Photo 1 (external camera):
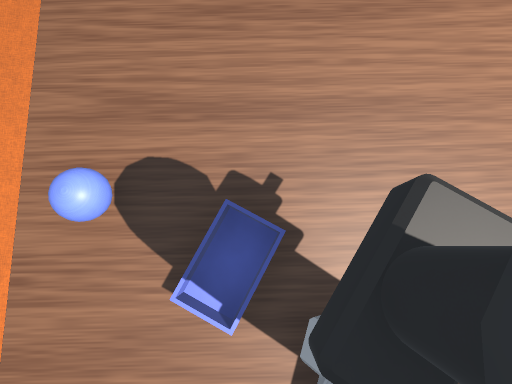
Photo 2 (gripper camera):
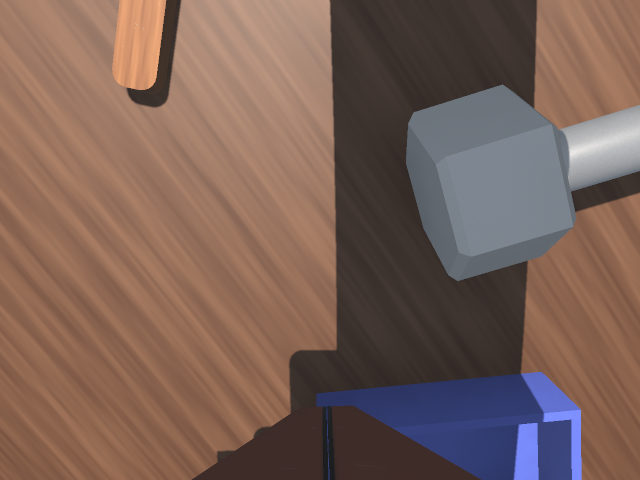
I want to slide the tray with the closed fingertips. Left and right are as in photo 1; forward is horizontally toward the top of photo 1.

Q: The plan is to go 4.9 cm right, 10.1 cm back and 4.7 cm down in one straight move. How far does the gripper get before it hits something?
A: All the way
